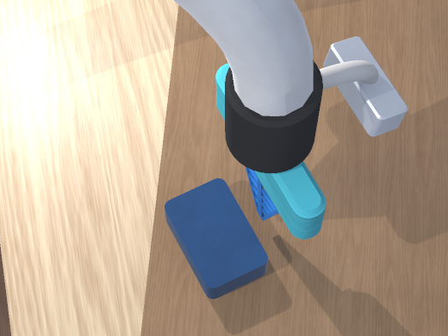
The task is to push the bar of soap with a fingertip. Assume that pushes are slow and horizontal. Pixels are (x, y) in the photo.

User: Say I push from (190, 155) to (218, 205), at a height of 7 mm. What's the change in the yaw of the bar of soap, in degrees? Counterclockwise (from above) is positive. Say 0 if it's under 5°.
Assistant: -9
